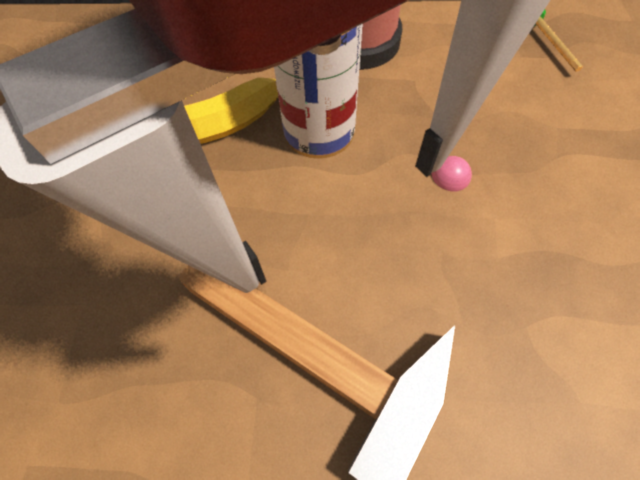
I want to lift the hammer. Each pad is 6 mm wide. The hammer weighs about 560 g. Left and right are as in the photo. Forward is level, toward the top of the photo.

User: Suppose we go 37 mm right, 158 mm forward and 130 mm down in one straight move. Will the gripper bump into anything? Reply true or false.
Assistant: false
